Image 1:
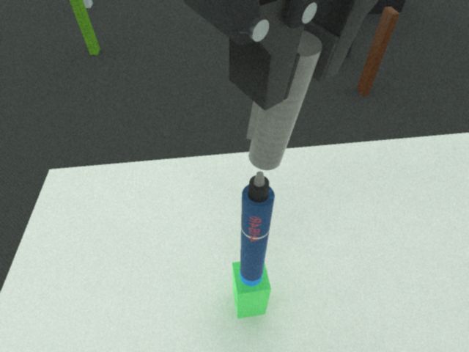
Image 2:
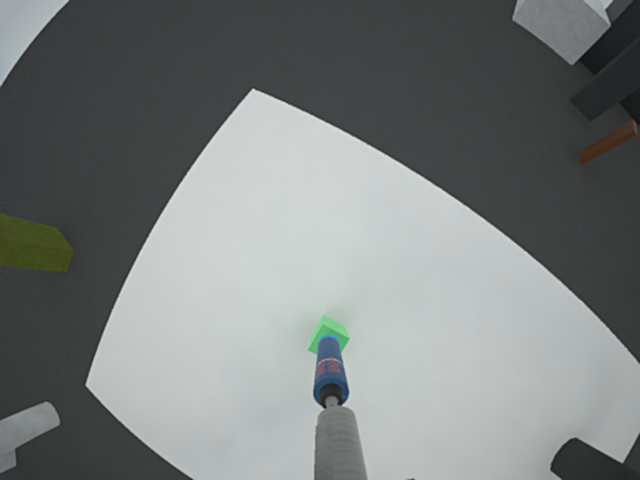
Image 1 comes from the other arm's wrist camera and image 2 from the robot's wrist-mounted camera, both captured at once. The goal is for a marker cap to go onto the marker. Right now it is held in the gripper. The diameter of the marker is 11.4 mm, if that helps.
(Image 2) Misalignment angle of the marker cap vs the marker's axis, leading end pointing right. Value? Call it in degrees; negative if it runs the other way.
0

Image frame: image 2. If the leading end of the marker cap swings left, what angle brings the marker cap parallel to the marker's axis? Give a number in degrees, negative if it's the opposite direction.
0

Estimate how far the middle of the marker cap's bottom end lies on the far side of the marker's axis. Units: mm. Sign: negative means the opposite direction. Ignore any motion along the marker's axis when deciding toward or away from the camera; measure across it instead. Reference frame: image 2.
1

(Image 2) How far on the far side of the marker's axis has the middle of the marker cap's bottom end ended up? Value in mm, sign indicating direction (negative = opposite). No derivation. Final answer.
1

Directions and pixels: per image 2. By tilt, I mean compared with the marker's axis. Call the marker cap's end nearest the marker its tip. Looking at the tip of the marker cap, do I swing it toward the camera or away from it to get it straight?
Away

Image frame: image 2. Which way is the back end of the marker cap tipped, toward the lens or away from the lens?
Away from the lens
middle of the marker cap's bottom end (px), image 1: (264, 157)
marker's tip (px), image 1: (260, 173)
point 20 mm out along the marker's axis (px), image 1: (262, 143)
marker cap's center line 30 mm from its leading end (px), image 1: (278, 108)
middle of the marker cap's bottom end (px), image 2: (336, 420)
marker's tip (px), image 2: (331, 407)
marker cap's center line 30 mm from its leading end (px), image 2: (341, 474)
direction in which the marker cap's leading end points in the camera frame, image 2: [0.01, 0.00, 1.00]
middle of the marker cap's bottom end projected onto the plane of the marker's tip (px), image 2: (335, 408)
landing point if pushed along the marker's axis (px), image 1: (263, 172)

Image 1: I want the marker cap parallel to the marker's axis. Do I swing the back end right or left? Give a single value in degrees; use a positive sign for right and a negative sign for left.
-6
